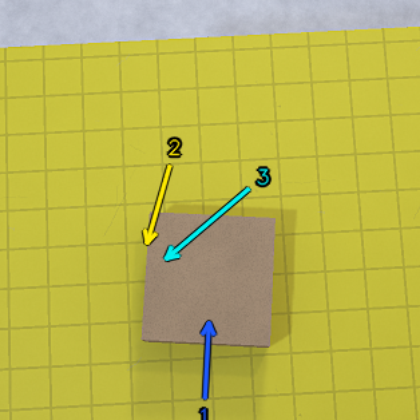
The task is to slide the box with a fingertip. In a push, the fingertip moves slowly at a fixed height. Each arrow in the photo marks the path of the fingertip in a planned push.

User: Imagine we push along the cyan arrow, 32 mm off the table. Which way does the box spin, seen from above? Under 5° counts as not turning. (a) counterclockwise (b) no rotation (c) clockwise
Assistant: a
